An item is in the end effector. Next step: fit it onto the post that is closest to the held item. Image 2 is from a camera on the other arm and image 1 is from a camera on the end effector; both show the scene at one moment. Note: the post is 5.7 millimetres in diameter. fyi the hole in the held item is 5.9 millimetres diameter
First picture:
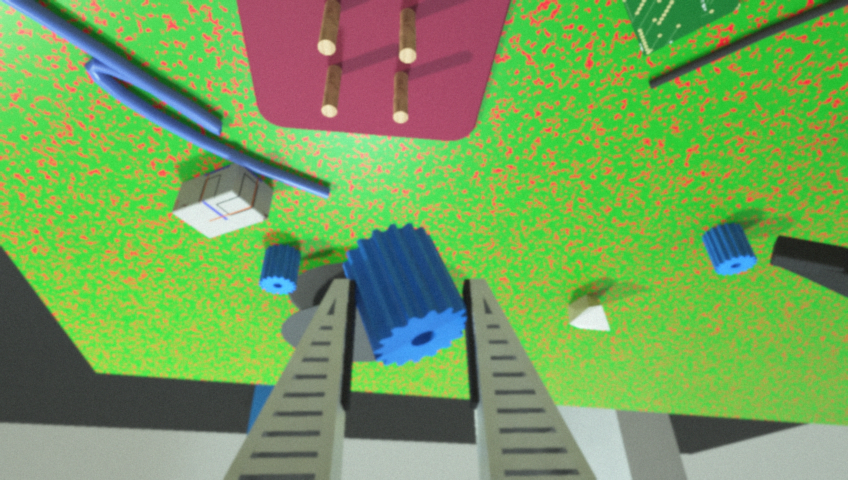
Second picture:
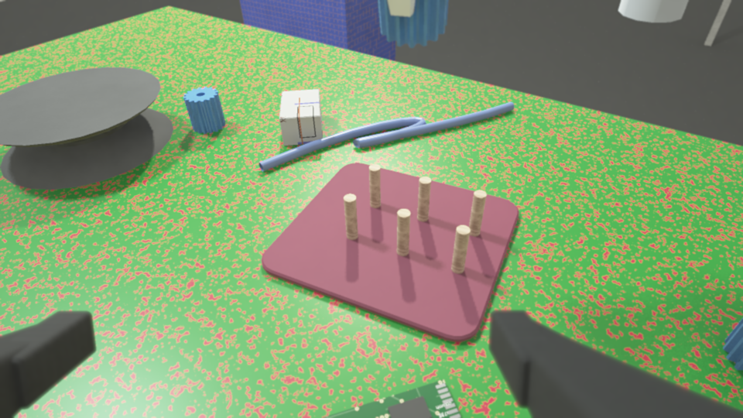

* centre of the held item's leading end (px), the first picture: (387,254)
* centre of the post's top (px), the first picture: (407,55)
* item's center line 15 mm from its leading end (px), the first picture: (409,304)
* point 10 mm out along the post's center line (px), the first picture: (407,74)
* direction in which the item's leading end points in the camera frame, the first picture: [-0.37, -0.74, 0.56]
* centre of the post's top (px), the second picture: (403,213)
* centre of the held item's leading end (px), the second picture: (413,24)
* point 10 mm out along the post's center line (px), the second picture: (404,195)
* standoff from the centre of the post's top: 79.3 mm
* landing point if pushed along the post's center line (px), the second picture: (406,206)
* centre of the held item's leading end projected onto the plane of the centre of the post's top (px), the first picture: (393,56)

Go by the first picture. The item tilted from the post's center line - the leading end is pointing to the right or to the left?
left

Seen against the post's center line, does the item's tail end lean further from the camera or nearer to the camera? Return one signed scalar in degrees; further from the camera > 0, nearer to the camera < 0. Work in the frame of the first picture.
-4

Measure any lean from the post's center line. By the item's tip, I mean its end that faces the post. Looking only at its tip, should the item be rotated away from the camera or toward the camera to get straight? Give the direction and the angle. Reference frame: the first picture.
Toward the camera, 4°

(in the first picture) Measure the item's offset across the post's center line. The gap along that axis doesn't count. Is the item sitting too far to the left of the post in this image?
Yes

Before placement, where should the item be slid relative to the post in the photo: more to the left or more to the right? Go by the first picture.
It should be slid more to the right.

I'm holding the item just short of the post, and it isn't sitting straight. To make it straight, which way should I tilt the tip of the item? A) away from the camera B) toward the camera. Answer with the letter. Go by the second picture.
B

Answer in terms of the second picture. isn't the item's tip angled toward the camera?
no
